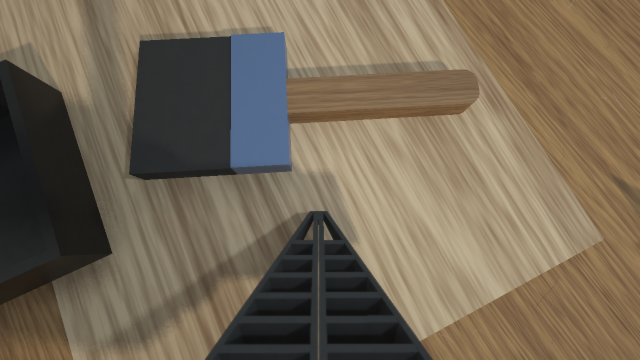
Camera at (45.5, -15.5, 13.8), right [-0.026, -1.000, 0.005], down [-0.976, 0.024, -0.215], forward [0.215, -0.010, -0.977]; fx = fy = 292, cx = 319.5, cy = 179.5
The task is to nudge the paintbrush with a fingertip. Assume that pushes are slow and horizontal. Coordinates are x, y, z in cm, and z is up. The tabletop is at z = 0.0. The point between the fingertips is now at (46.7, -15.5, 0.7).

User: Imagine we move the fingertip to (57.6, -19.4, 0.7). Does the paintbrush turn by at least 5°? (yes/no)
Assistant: yes
